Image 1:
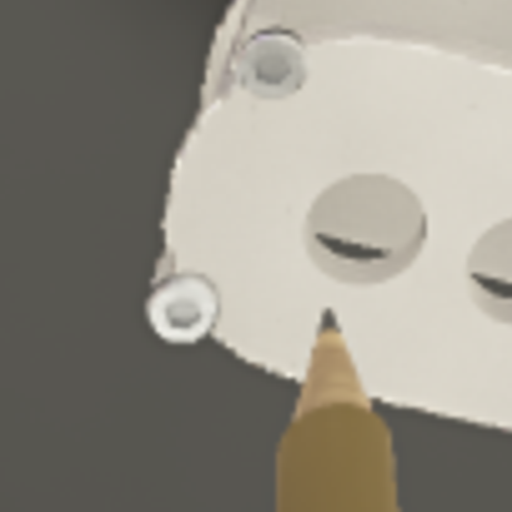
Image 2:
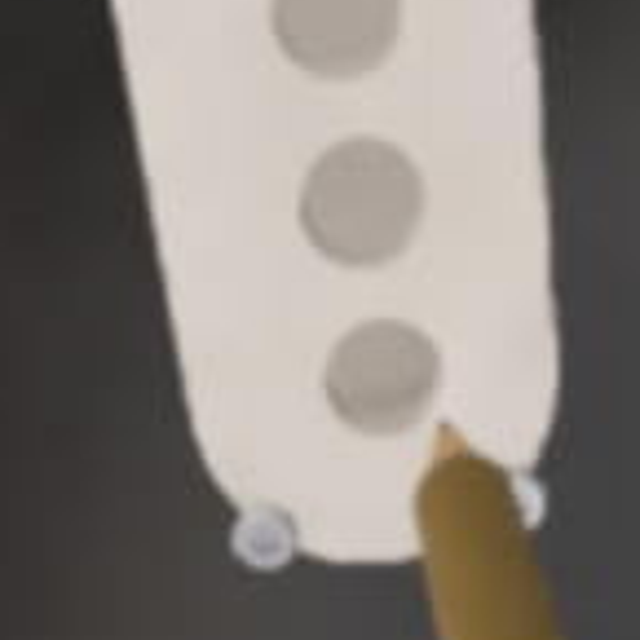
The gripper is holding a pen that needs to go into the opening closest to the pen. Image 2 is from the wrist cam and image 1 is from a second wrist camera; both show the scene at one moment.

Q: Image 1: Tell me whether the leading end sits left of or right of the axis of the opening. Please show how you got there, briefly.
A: Leading end at (327, 312), opening at (365, 229)
Gap along the axis ≈ 8.4 mm
Pushed straight in, it lands at (331, 272)
Its miss has a component of 31.1 px left
Scale that way ≈ 10.16 px/mm
Offset = 31.1 / 10.16 = 3.1 mm
Answer: Left
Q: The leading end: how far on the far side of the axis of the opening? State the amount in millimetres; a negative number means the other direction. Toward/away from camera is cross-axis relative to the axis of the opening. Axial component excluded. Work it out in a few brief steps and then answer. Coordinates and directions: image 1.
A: Image 1: leading end at (327, 312), opening at (365, 229)
Image 2: leading end at (442, 423), opening at (384, 379)
Let g be the gap along the axis, d the offset away from image 1's camera, and s the offset to the right in image 1
s ≈ -3.1 mm
In image 1 it looks 7.7 mm out along the axis: 0.43 g + 0.91 d + 0.02 s = 7.7
In image 2 it looks 4.7 mm out along the axis: 0.38 g - 0.25 d - 0.89 s = 4.7
Solving: g = 8.2 mm, d = 4.7 mm
Answer: 4.7
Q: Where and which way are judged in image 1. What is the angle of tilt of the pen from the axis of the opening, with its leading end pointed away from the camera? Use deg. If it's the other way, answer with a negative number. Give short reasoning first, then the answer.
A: If it were straight, the pen would be seen about 27° from end-on
It's seen about 31° from end-on
Its tail end leans 31 - 27 = 4° farther from the camera, so its leading end points closer to the camera
Answer: -4
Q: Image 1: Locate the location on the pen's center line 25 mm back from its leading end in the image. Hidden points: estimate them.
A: (335, 472)
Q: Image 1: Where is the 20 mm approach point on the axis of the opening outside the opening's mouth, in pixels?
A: (360, 327)
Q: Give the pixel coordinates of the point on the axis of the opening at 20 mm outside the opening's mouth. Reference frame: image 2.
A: (393, 464)
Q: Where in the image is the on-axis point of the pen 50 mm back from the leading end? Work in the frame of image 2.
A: (497, 628)
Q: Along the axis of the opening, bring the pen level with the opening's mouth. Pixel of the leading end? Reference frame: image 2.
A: (437, 388)
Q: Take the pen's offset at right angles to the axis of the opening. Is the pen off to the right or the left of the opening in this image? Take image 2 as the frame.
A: The right
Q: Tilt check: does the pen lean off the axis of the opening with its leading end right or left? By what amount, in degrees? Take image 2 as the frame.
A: Left, 2°
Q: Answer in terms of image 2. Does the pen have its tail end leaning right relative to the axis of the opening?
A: Yes
